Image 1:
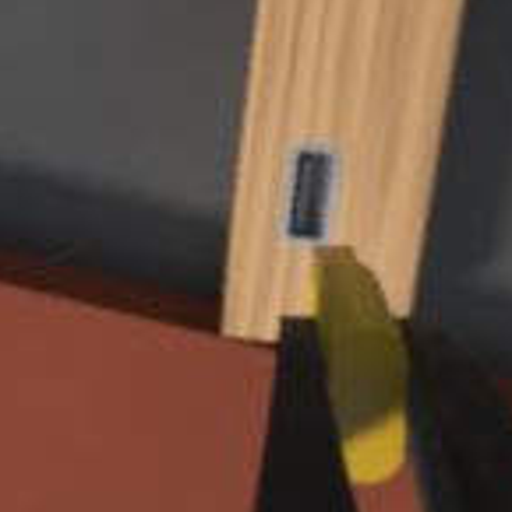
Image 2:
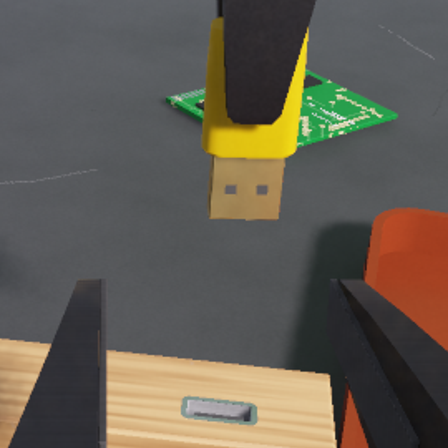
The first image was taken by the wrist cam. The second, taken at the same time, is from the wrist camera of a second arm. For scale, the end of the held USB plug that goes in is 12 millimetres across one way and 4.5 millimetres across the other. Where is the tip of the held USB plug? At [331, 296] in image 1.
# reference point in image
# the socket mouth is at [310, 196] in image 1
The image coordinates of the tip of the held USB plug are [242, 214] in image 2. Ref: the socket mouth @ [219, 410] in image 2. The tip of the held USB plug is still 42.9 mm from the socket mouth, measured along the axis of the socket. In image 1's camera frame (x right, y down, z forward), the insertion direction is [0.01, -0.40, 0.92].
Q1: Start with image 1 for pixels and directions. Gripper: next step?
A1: Tilt the held USB plug's tail end 2 degrees to the left, pivoting on its leading end. Twist it 6 degrees clockwise, as seen from its tail end. Move the held USB plug 1.0 mm away from the viewer. Then guide it straight in.
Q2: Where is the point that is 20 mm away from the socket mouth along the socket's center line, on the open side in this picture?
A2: [318, 241]
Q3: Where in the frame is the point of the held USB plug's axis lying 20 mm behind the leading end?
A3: [351, 357]
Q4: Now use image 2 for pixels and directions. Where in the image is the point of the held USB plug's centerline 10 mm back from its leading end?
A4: [247, 160]
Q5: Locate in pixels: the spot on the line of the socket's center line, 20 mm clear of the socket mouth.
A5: [231, 324]
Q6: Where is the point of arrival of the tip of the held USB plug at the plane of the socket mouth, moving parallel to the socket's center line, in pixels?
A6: [214, 410]
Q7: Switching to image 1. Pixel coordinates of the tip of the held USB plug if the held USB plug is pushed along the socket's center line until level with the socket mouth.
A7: [310, 189]
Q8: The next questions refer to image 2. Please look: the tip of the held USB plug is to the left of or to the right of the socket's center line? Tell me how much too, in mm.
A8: 1.0 mm left
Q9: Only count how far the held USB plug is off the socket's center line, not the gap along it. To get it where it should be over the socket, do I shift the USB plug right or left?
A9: right
